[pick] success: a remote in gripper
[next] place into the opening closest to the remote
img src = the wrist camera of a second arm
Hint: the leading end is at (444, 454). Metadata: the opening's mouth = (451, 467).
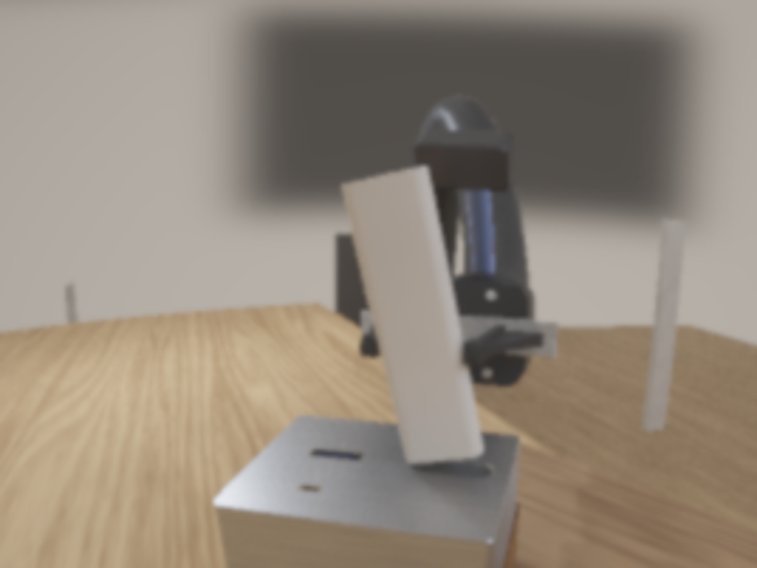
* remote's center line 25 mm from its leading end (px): (433, 402)
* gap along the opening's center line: 7.0 mm
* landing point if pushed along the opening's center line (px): (444, 468)

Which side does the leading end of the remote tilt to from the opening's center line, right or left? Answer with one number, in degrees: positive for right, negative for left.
11.7

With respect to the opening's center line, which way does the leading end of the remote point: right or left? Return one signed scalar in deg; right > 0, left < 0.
11.7

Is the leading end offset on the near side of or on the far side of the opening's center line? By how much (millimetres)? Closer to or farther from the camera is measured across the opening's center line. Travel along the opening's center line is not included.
Can't tell exactly from this view: probably between 5.0 mm to the near side and 7.0 mm to the far side. I'd look again from closer, or from another side.

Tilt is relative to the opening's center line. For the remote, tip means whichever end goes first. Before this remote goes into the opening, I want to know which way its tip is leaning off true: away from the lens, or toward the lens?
Toward the lens
